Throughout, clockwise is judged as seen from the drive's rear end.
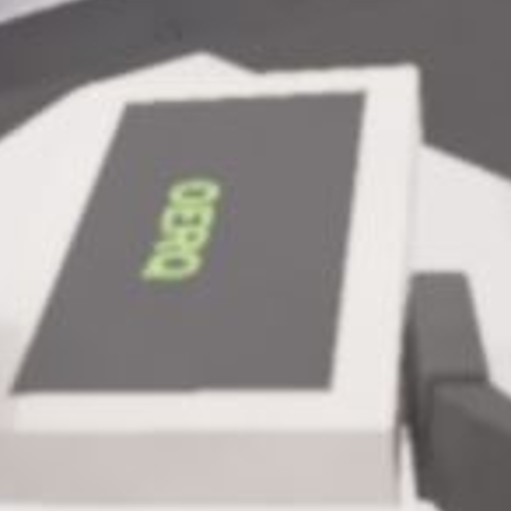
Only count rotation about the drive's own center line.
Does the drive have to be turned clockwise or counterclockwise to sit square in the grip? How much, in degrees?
clockwise, 7°
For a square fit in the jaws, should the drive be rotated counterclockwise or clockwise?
clockwise
